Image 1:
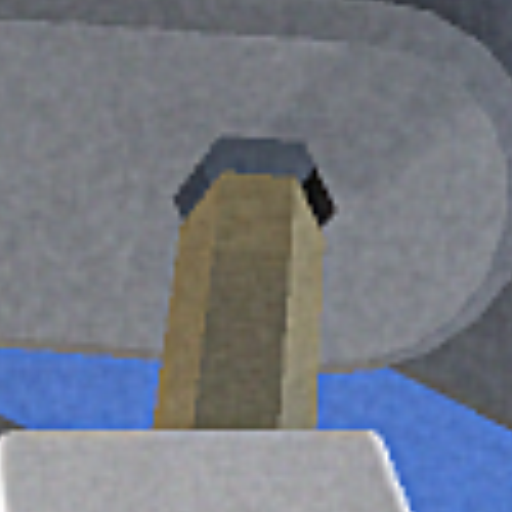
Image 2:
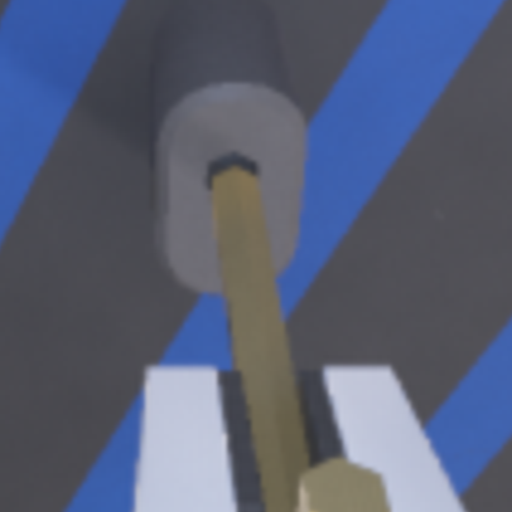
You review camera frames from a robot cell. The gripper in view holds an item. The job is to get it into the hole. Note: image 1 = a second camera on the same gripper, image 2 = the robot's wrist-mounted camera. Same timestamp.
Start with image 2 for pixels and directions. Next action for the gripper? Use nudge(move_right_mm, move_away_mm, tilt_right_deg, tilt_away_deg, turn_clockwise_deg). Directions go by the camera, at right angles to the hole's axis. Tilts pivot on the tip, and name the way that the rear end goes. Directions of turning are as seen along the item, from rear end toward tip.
nudge(0.0, 0.0, 0, 0, 0)
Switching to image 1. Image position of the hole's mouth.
(253, 204)
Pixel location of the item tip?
(252, 228)
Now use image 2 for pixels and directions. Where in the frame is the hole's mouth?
(232, 175)
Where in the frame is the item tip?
(233, 186)
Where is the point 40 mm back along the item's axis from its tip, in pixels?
(278, 475)
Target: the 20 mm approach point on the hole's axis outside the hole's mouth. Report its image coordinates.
(250, 296)
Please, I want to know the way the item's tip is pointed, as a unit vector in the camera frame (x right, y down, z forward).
[0.00, -0.52, 0.85]
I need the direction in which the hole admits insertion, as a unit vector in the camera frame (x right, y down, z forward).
[0.00, -0.52, 0.85]
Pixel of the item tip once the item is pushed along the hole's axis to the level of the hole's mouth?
(232, 175)
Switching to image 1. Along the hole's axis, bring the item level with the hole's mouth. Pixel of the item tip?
(254, 204)
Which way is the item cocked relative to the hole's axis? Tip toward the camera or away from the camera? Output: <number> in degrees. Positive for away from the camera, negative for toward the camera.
-0.2
